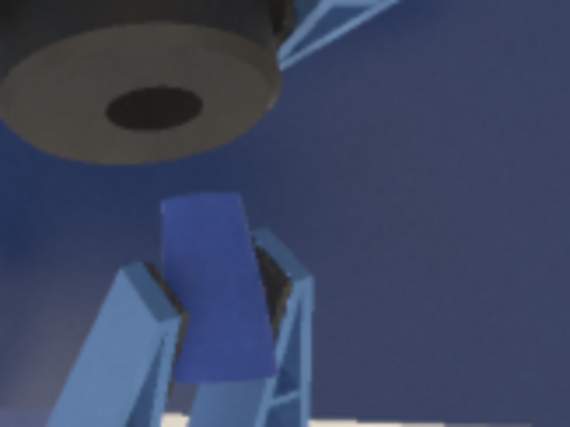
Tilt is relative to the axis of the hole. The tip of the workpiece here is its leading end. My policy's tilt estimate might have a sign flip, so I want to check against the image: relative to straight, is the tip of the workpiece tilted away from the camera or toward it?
The tip is tilted toward the camera.
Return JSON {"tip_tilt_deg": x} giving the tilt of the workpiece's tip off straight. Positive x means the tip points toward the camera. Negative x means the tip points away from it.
{"tip_tilt_deg": 13}
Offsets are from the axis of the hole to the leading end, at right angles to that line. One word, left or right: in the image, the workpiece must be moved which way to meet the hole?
left
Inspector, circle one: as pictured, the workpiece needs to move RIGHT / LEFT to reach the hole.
Left
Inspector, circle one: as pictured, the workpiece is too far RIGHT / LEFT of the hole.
Right
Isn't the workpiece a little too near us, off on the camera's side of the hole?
No
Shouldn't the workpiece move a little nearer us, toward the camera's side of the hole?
Yes
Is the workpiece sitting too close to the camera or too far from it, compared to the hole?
Too far
